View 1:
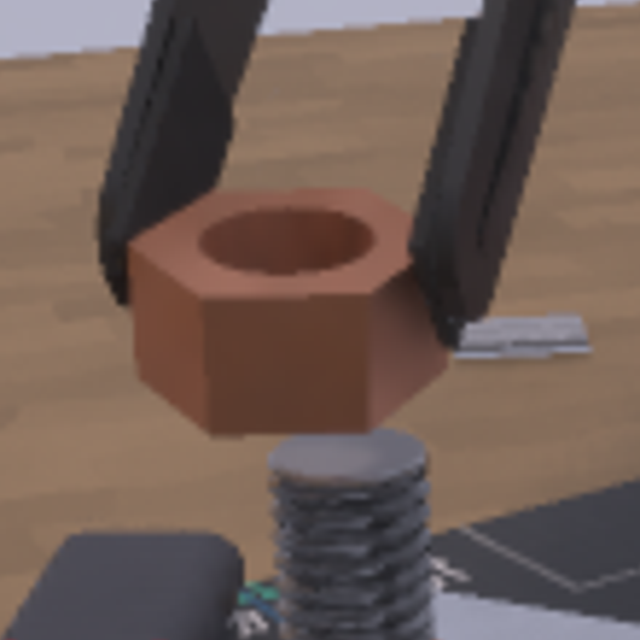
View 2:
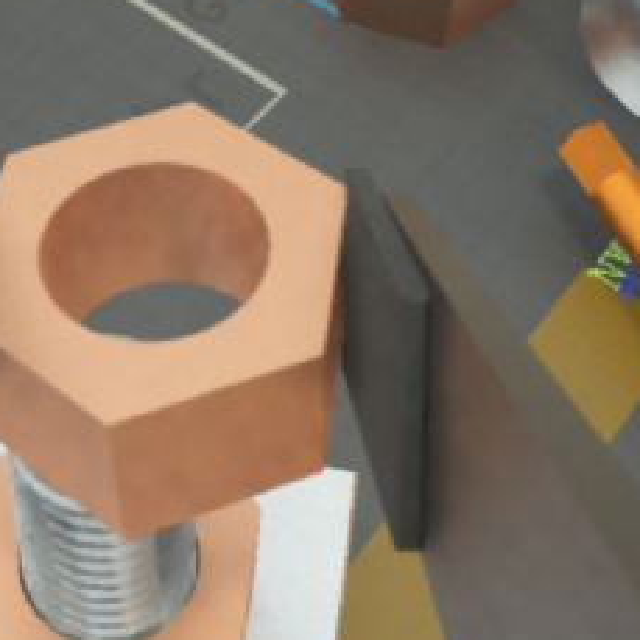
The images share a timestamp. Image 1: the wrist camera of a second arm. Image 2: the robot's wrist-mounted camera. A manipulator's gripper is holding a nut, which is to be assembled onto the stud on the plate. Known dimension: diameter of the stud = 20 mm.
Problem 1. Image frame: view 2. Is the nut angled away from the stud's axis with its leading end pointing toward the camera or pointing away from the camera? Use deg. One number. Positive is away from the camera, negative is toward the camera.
-7
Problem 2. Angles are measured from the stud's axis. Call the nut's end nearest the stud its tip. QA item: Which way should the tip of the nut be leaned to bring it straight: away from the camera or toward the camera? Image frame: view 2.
The tip should be leaned 7° away from the camera.
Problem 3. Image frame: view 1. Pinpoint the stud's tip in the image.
(347, 450)
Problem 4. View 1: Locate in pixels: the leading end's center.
(291, 375)
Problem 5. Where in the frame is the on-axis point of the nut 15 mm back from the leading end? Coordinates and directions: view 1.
(287, 256)
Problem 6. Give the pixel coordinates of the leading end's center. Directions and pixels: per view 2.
(167, 366)
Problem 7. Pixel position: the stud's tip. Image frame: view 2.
(101, 416)
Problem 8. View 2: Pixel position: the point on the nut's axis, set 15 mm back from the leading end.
(155, 262)
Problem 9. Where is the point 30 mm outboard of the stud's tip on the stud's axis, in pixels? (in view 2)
(91, 239)
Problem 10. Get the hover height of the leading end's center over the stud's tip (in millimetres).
9.0 mm
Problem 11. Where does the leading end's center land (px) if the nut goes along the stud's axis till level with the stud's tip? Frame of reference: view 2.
(166, 414)
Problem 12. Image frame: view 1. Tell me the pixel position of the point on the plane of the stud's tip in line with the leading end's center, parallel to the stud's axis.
(295, 448)
